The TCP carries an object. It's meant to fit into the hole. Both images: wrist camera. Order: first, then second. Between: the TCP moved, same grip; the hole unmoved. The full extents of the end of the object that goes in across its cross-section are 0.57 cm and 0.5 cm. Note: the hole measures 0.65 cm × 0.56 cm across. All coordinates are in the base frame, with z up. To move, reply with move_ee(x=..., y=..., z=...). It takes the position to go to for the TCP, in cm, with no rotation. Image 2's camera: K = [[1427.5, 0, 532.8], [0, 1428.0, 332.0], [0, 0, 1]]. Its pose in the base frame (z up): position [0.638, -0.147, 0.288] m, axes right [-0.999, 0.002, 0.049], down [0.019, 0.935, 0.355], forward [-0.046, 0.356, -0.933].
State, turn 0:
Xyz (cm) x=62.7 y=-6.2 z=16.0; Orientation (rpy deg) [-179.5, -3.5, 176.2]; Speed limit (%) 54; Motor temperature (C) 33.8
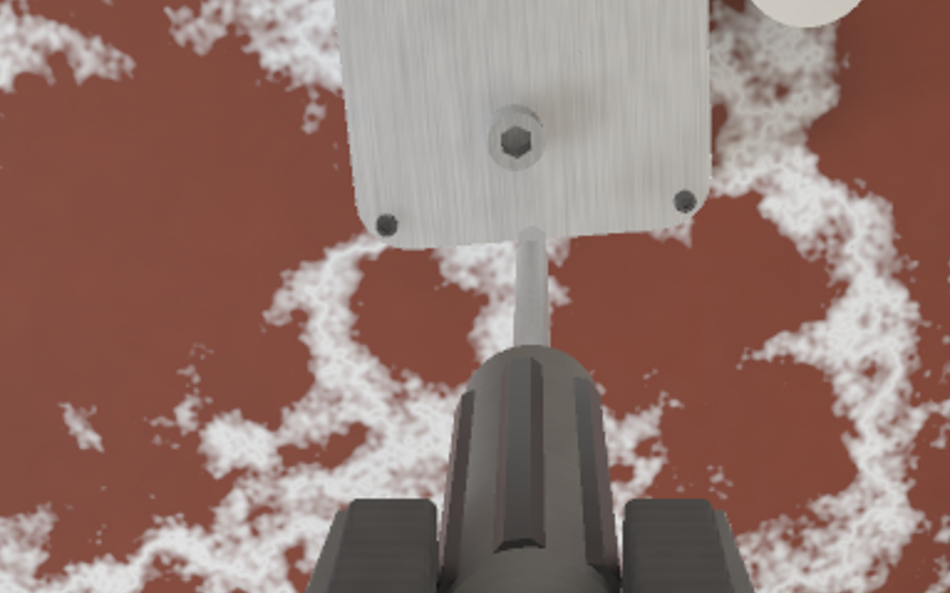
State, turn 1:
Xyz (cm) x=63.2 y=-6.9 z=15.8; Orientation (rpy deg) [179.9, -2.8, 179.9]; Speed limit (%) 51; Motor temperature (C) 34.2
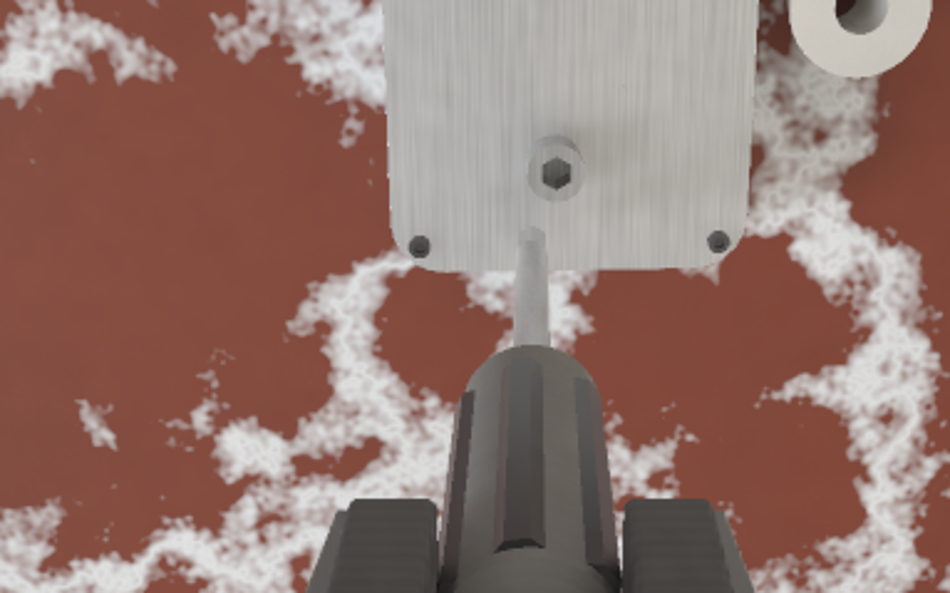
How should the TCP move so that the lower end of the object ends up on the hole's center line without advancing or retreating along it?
move_ee(x=62.7, y=-8.1, z=15.8)
